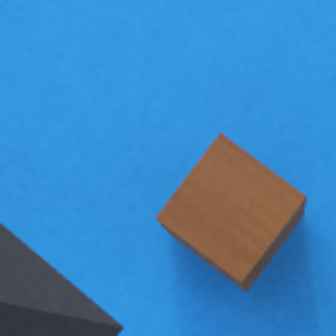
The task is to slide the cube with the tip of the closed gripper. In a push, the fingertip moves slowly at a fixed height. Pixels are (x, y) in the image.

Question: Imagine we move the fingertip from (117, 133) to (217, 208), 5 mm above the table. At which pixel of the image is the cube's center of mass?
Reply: (234, 217)

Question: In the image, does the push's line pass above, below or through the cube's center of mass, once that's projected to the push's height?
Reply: Through it

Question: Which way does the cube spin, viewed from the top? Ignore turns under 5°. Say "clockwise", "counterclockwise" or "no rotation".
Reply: no rotation
